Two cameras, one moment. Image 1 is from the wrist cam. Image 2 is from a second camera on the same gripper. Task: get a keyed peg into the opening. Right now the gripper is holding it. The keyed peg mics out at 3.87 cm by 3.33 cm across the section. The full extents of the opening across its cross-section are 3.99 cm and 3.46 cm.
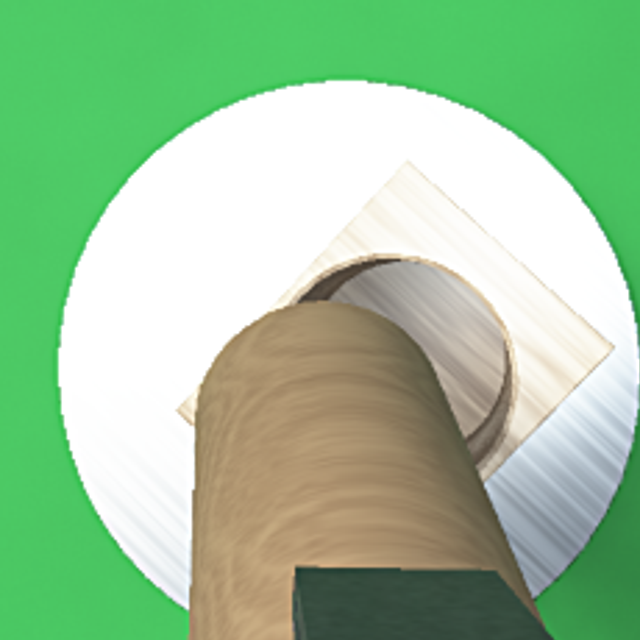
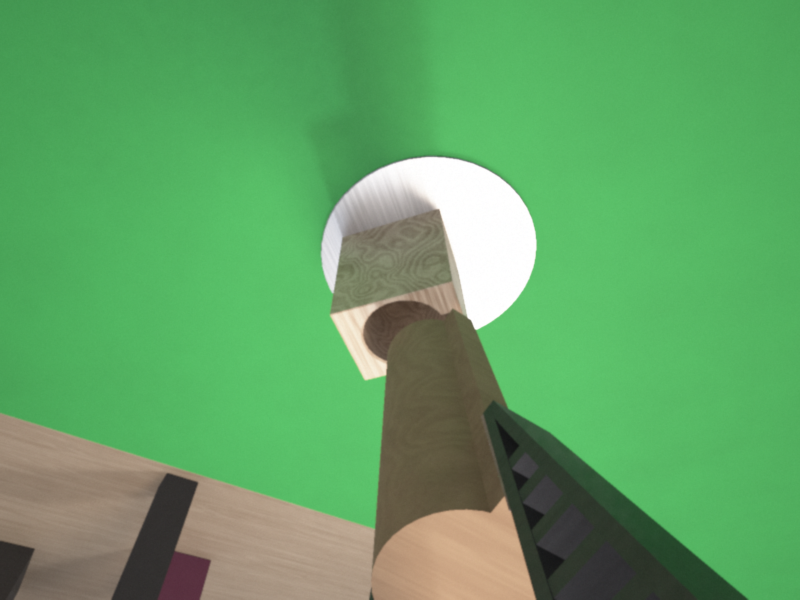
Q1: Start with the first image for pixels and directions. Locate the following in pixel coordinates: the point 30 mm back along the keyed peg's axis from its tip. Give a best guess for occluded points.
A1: [339, 523]
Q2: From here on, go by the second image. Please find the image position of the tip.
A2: [430, 360]
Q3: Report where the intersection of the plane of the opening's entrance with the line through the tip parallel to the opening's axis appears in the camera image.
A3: [428, 335]
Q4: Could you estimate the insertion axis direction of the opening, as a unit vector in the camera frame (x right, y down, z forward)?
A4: [-0.01, -0.60, 0.80]
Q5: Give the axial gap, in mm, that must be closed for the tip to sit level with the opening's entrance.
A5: 14.3 mm
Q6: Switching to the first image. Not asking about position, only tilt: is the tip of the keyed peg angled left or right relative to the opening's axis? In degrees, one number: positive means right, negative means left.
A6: -10
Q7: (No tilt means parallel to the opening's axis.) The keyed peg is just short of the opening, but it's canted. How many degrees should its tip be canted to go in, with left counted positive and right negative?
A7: -10°
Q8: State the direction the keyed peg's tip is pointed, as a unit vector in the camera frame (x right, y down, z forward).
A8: [0.00, -0.30, 0.96]
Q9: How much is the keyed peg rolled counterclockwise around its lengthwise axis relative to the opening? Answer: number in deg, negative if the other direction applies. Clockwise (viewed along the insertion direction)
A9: 40
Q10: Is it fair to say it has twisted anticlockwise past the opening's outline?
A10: Yes
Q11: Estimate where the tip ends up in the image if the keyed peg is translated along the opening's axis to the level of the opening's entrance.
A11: [330, 409]
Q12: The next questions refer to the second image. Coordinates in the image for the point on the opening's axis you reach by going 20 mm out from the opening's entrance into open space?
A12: [406, 370]
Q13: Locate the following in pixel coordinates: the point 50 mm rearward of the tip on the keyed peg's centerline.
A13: [440, 432]
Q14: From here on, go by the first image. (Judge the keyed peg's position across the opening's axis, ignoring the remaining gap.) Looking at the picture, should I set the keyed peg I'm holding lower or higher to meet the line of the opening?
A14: higher
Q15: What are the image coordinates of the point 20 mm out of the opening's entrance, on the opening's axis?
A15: [378, 391]
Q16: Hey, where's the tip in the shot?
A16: [319, 419]
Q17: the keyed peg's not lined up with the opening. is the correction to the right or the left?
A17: to the right
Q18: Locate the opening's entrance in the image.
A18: [388, 379]
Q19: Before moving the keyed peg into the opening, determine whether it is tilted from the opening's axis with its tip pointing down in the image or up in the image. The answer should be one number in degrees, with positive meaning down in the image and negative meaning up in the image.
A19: -17
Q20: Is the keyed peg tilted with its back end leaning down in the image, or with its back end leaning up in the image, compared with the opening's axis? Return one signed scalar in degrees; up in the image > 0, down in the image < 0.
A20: -17
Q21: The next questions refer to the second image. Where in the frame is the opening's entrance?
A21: [405, 335]
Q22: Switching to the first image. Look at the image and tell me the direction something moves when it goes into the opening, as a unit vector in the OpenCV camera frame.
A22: [0.19, 0.00, 0.98]
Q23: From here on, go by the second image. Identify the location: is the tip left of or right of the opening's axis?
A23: right
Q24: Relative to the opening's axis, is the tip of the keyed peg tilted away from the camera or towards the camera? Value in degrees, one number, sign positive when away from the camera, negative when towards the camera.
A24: 20
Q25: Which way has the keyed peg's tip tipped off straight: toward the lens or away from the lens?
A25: Away from the lens, by 20°.
